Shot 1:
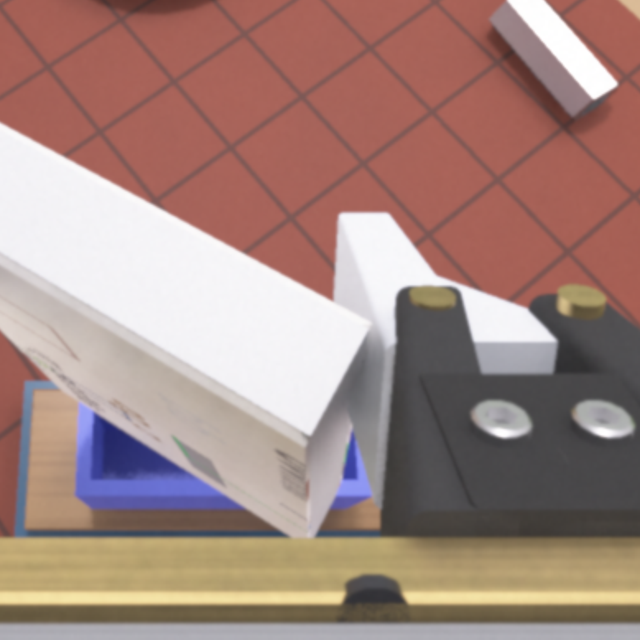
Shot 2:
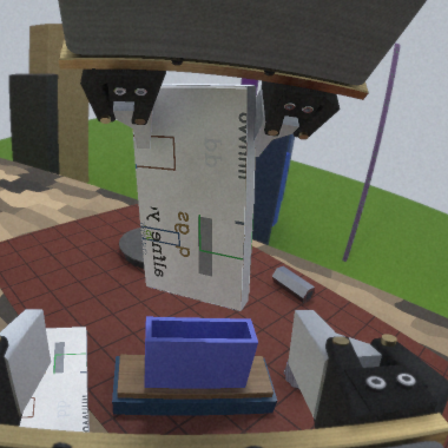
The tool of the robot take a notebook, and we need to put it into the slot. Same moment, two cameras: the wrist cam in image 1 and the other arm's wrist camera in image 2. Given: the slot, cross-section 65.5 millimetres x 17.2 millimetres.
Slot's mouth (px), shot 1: (223, 443)
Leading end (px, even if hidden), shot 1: (197, 438)
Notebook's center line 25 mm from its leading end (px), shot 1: (183, 414)
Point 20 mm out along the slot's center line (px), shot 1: (227, 432)
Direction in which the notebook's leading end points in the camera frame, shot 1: [0.12, 0.45, 0.89]
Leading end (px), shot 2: (196, 293)
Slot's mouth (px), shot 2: (201, 329)
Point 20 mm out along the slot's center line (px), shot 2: (204, 305)
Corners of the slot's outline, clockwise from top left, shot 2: (151, 320), (246, 322), (251, 338), (151, 337)
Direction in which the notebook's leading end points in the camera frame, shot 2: [0.04, 0.85, 0.52]
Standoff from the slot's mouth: 30.8 mm
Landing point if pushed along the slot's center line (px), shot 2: (191, 332)
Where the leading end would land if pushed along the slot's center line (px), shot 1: (195, 454)

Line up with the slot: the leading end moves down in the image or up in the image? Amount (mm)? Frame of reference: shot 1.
2.7 mm up

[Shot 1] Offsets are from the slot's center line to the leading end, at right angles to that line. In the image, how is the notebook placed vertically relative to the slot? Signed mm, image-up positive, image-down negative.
-2.7 mm

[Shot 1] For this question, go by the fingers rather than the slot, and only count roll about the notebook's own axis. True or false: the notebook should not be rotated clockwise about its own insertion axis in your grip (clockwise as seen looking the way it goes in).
True

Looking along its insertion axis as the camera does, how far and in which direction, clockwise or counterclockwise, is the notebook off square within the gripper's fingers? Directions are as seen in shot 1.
It's 32° clockwise off square in the fingers.

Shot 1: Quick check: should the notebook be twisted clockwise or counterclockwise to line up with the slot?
counterclockwise

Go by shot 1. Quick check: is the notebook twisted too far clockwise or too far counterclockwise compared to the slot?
clockwise

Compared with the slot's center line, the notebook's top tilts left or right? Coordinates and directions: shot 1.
Left

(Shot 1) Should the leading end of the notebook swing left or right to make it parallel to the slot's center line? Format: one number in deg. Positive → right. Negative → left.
-7

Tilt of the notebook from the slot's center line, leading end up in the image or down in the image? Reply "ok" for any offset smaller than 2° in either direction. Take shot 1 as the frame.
Down

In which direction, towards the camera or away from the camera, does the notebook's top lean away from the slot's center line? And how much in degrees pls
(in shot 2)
1° away

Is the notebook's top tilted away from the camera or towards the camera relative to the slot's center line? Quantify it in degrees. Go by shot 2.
1° away
